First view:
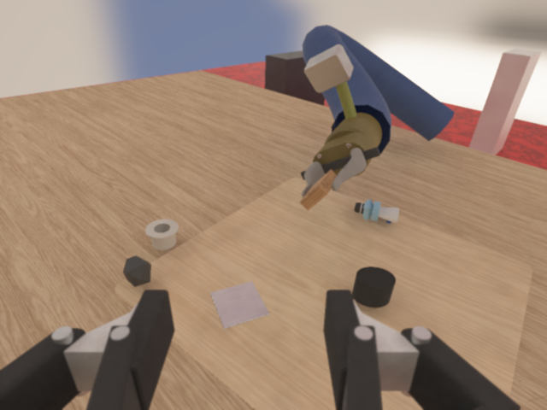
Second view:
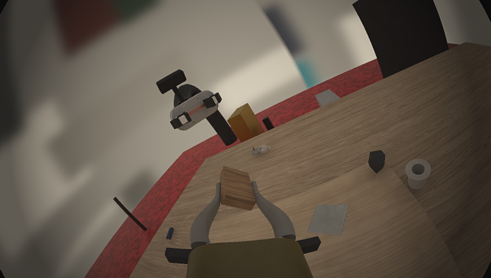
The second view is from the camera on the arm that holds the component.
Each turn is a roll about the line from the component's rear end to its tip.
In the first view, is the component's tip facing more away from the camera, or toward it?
Toward

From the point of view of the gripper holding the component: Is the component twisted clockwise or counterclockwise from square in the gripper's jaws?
Clockwise

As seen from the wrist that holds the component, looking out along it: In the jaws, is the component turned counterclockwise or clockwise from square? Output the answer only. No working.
Clockwise
